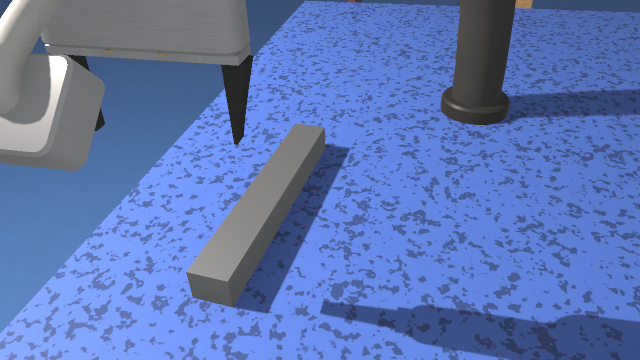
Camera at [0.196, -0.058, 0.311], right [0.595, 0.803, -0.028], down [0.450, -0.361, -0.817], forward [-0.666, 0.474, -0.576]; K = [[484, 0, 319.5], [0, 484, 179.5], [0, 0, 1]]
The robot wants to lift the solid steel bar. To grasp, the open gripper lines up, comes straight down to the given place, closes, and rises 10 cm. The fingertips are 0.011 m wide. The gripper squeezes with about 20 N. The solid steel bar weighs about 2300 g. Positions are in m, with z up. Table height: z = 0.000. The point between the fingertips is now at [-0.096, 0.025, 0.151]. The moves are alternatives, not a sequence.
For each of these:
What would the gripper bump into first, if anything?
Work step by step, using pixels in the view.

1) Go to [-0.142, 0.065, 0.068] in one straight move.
Path of the gripper's tip: [167, 134] to [210, 182]
Height above the table: 0.151 m to 0.068 m
Nothing is in the way.
Answer: Nothing

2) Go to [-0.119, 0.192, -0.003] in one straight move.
Path of the gripper's tip: [167, 134] to [340, 203]
Height above the table: 0.151 m to -0.003 m
After 0.179 m, a finger hits the solid steel bar at [263, 190].
Answer: The solid steel bar

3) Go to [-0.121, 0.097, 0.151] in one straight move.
Path of the gripper's tip: [167, 134] to [243, 92]
Height above the table: 0.151 m to 0.151 m
Nothing is in the way.
Answer: Nothing
